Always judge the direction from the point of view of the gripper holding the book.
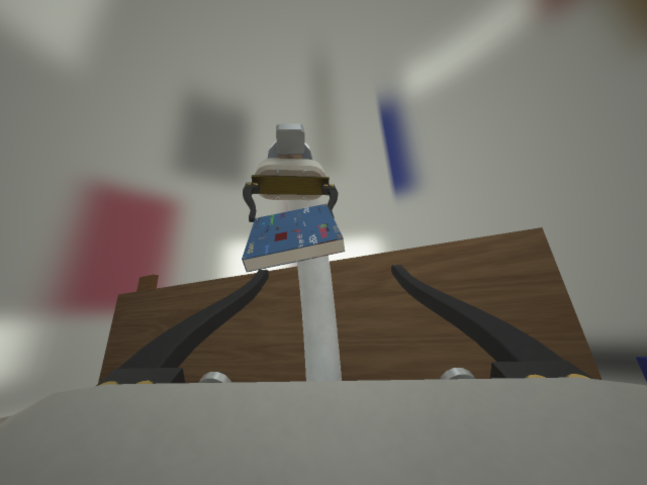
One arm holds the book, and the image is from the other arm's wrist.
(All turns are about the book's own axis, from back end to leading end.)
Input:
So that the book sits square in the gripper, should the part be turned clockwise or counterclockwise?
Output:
counterclockwise
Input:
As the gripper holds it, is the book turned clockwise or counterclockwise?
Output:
clockwise
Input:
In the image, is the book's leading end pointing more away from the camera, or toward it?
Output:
toward
